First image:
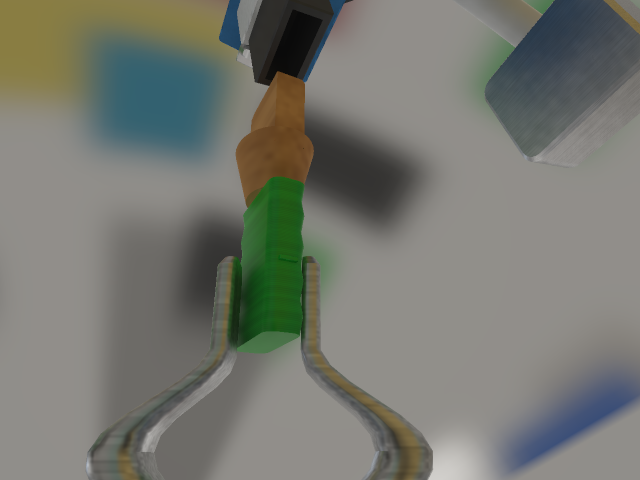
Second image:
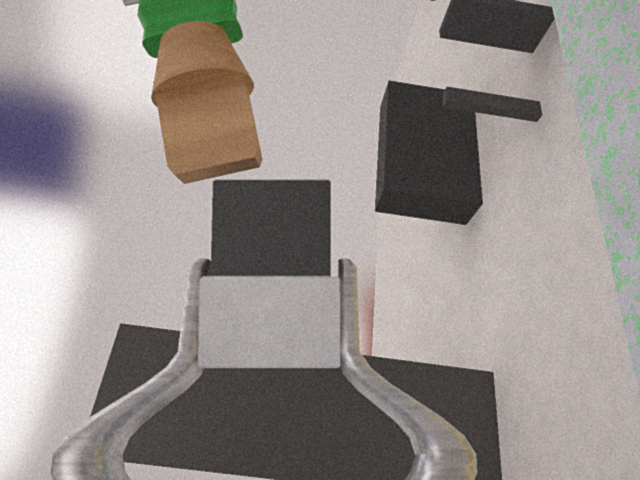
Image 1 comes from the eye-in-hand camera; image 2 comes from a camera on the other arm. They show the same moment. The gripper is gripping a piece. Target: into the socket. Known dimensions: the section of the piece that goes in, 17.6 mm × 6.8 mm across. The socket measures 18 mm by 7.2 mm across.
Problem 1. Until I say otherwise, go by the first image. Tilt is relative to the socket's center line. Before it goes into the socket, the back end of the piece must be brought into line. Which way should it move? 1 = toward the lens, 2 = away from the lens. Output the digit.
1
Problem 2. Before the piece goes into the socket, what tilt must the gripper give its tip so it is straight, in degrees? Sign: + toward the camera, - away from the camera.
-8°
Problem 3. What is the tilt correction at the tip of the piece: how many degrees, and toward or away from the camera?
8° away from the camera
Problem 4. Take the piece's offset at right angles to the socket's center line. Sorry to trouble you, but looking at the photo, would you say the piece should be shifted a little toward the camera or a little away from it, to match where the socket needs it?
toward
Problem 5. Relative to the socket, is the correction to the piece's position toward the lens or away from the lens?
Toward the lens
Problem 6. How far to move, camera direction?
9.5 mm toward the camera.
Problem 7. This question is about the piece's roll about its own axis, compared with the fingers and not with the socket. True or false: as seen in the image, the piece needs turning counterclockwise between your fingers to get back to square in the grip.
True
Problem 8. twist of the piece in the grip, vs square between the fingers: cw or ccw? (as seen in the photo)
cw
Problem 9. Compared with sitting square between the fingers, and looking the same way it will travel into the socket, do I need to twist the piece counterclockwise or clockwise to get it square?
counterclockwise
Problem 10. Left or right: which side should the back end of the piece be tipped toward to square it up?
Right
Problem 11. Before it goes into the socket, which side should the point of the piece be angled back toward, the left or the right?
It should be angled back toward the left.
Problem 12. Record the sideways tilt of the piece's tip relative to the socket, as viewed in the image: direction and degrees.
Right, 11°
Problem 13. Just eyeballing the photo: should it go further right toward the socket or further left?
It should go further right.
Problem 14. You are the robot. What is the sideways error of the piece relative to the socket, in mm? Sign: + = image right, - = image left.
-5.9 mm
